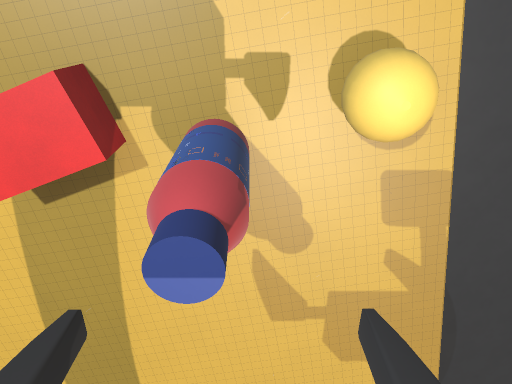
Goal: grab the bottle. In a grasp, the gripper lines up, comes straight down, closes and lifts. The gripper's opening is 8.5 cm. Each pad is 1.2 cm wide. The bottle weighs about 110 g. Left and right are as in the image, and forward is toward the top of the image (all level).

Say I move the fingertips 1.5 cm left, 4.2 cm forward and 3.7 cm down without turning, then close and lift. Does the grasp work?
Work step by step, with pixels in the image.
Open fingertips: [60, 152] and [302, 154]
Their height above the table: 10.0 cm
Way in: clear.
Between the pads: nothing. They close 1.3 cm to the side of it.
Answer: No

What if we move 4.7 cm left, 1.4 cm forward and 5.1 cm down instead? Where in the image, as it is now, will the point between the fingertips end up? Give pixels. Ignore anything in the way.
[117, 207]

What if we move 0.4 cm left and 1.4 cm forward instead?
[208, 285]

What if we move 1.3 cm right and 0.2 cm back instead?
[264, 324]
